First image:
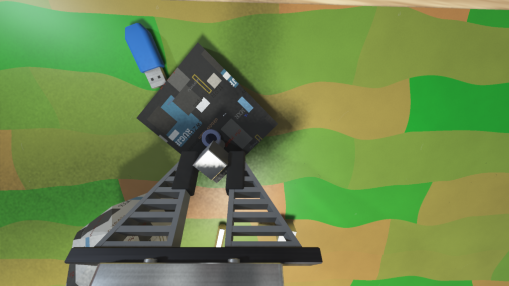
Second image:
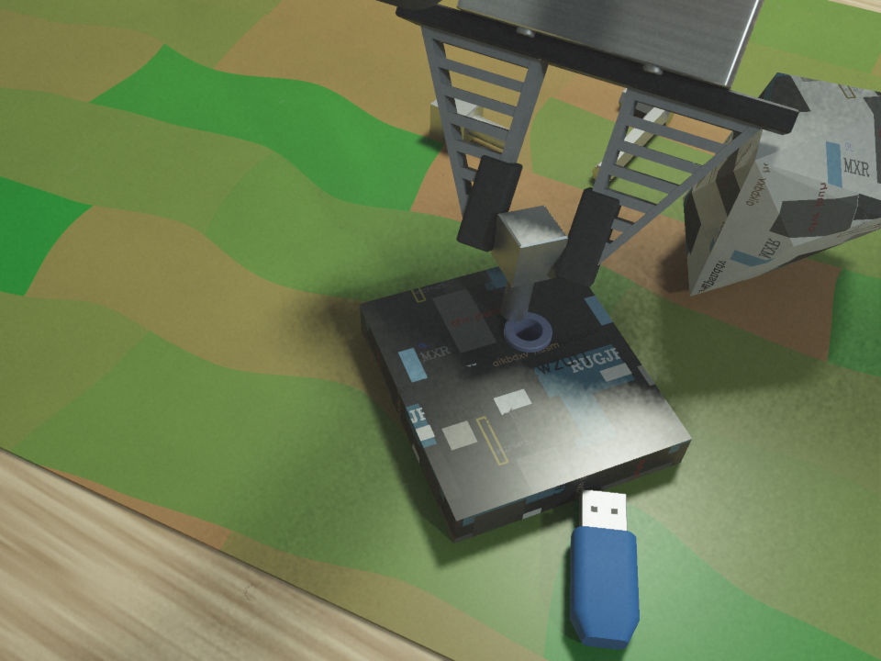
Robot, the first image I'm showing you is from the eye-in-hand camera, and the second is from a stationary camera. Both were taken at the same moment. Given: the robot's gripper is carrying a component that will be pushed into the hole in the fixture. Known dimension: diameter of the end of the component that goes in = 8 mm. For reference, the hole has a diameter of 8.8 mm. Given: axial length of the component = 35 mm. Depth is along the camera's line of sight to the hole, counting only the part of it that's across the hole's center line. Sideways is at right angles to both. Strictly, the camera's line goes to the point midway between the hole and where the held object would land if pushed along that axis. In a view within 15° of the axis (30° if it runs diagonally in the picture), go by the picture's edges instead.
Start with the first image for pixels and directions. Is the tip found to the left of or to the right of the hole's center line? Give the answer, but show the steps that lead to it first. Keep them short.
Tip at [219, 144], hole at [211, 139]
Gap along the axis ≈ 0.5 mm
Pushed straight in, it lands at [219, 144]
Its miss has a component of 10.0 px to the right
Scale that way ≈ 1.33 px/mm
Offset = 10.0 / 1.33 = 7.5 mm
So: Right
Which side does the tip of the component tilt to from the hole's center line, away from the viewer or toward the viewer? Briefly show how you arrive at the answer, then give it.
Tip at [219, 144]
30 mm back along its center line: [211, 162]
If it were straight, that would be at [212, 158]
The difference has a component of 3.7 px away from the viewer
At about 1.53 px/mm, that's 3.7 / 1.53 = 2.4 mm
Its back end leans asin(2.4 / 30) = 5° that way, so its tip points toward the viewer
So: Toward
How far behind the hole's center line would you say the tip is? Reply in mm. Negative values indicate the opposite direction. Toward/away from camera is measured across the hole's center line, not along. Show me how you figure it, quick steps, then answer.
The first image: tip at [219, 144], hole at [211, 139]
The second image: tip at [513, 312], hole at [528, 329]
Let g be the gap along the axis, d the offset away from the first image's camera, and s the offset to the right in the first image
s ≈ 7.5 mm
In the first image it looks -0.2 mm out along the axis: 0.32 g + 0.94 d - 0.08 s = -0.2
In the second image it looks 4.4 mm out along the axis: 0.65 g + 0.55 d + 0.53 s = 4.4
Solving: g = 0.4 mm, d = 0.3 mm
So: 0.3
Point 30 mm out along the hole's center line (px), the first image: [202, 152]
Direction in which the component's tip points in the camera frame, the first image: [0.00, -0.36, 0.93]
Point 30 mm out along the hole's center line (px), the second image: [540, 259]
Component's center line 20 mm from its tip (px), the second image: [524, 263]
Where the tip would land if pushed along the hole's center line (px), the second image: [513, 313]
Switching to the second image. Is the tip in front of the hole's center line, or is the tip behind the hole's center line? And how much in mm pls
5.4 mm behind
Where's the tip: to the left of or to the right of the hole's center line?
Left
